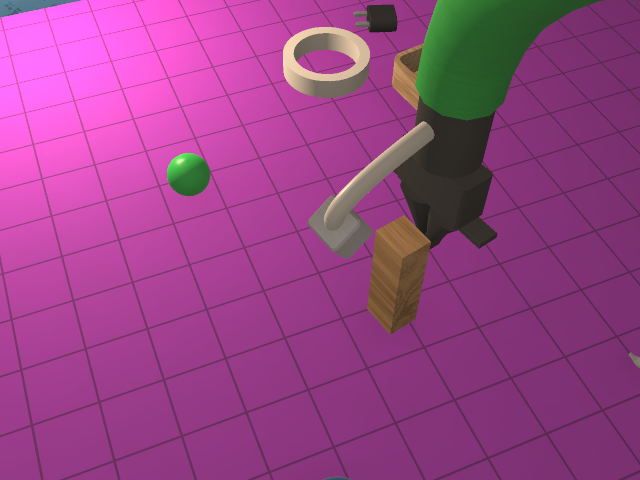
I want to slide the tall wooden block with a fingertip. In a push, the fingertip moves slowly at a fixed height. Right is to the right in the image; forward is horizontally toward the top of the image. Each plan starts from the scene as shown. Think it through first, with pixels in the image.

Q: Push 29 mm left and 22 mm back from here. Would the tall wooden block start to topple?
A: Center of mass: [396, 277]
Path: [429, 242] to [395, 263]
The push is 79 mm up, and the edge of the base is 14 mm past the center of mass.
Tipping takes table friction over about 0.2, and most tables have more.
Answer: Yes.

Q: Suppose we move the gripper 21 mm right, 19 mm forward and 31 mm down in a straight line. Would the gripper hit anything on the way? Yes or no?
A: Path of the gripper's tip: [429, 242] to [447, 248]
Height above the table: 79 mm to 48 mm
Nothing is in the way.
Answer: No

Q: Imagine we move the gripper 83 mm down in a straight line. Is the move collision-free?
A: Path of the gripper's tip: [429, 242] to [418, 299]
Height above the table: 79 mm to -4 mm
After 58 mm, the body of the gripper hits the tall wooden block at [403, 215].
Answer: No
